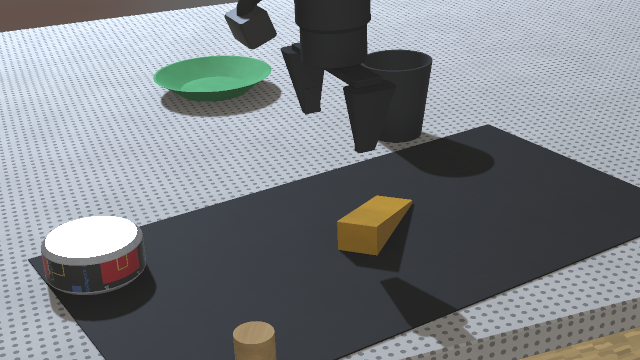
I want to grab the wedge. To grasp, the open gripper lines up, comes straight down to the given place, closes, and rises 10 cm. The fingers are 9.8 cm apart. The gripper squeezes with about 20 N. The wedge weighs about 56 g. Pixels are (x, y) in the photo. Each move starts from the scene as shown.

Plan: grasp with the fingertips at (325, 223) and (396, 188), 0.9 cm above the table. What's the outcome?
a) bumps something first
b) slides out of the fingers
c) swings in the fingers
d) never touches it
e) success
b

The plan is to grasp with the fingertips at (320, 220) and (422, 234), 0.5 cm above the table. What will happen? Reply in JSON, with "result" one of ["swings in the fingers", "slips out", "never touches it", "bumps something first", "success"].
{"result": "success"}

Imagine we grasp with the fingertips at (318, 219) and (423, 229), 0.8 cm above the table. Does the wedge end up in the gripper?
Yes.
